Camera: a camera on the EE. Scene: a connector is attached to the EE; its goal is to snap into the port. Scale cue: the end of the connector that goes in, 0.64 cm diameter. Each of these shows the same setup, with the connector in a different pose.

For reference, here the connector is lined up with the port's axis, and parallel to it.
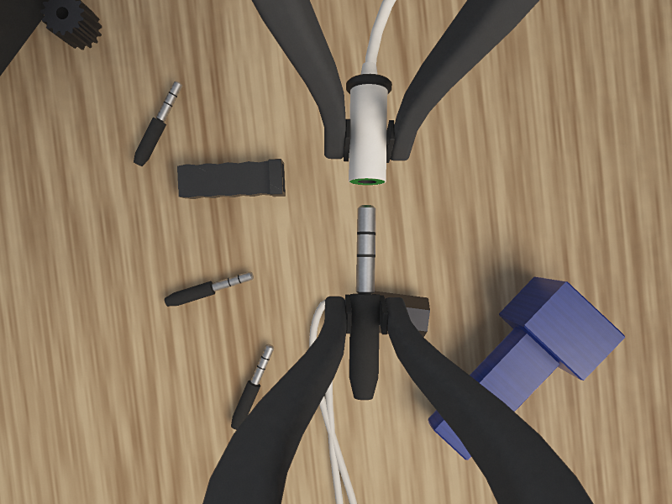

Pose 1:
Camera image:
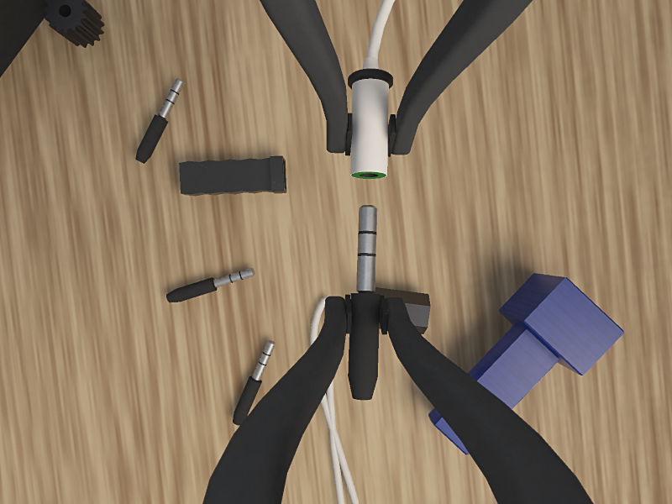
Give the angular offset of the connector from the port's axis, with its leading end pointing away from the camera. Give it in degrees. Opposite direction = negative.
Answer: 3

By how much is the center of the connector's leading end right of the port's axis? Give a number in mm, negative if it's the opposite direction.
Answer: 0.0

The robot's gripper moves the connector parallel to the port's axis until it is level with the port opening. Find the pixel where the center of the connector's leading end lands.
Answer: [368, 175]

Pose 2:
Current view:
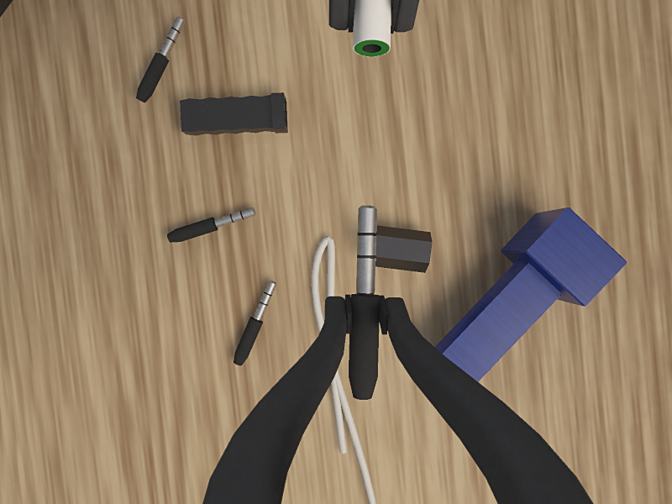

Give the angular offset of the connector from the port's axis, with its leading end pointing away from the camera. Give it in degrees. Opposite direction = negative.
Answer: -3

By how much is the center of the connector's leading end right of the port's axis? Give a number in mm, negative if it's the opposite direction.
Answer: -0.4

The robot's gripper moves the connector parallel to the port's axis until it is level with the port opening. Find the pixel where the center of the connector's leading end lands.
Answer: [370, 46]

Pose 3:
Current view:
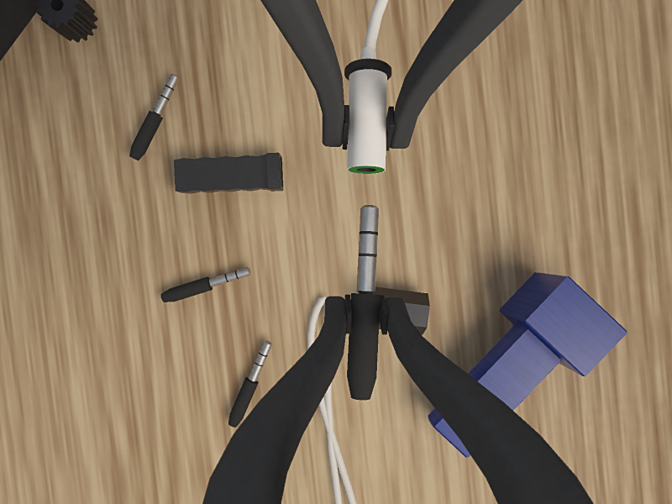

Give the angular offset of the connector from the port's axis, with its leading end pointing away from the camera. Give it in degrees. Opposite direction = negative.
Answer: 2

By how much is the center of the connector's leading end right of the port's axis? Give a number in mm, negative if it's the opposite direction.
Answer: 1.4

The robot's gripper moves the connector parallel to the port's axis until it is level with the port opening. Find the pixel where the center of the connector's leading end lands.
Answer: [370, 173]

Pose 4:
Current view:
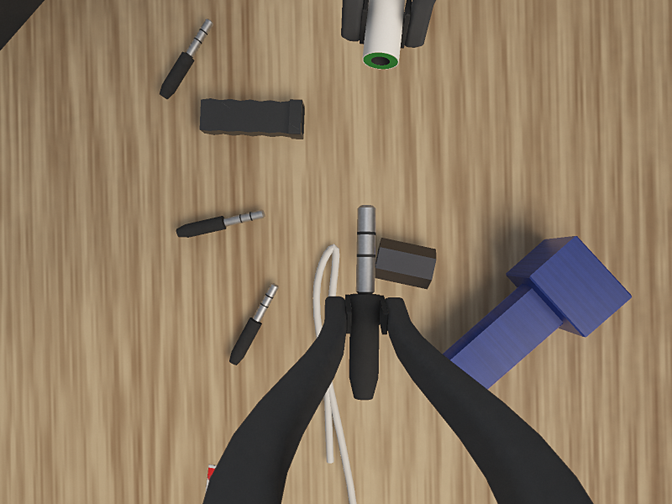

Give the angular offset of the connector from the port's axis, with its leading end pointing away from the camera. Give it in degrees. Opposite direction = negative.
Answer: -1

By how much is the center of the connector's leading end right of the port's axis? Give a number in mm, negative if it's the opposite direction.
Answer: 0.6

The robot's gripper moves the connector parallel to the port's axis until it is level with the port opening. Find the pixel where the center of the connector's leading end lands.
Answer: [382, 59]

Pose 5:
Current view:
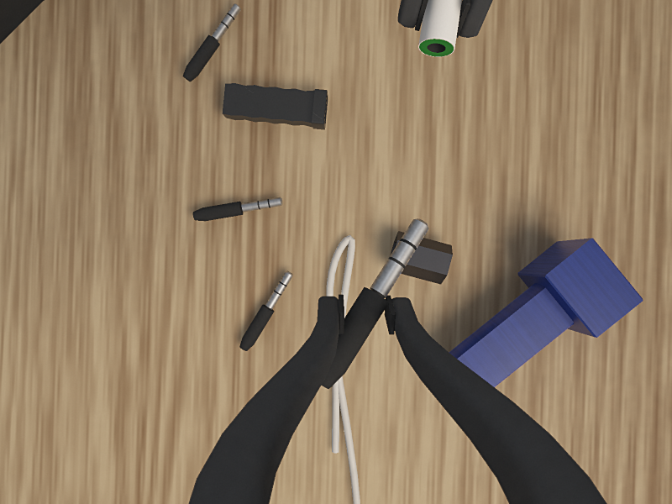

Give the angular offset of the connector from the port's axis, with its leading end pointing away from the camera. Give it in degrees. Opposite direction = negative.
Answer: 9

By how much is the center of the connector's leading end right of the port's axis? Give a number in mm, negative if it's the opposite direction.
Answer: 4.2

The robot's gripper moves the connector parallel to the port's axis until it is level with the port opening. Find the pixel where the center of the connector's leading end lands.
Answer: [448, 50]

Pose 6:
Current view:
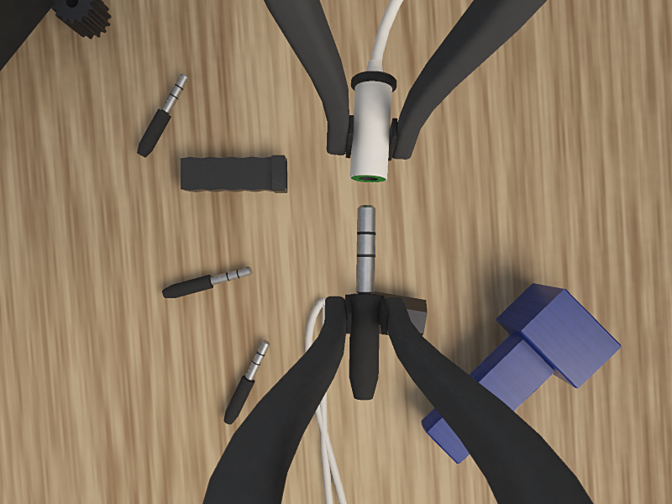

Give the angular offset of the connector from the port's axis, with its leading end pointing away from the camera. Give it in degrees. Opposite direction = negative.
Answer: 0

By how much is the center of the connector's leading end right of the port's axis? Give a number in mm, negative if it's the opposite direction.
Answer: 0.0

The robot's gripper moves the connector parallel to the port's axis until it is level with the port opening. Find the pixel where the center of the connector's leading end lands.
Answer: [368, 178]

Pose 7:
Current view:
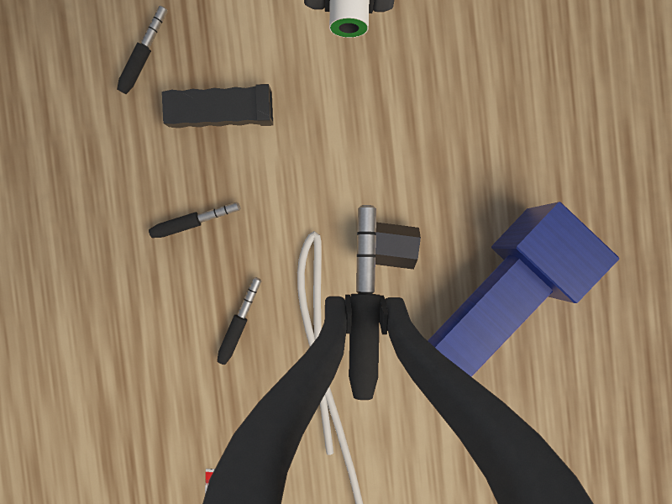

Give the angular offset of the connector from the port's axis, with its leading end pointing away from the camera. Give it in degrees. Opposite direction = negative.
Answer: 0

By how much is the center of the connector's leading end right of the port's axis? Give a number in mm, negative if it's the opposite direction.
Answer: 7.2

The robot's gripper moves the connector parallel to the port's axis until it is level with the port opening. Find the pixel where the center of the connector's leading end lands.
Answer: [370, 42]
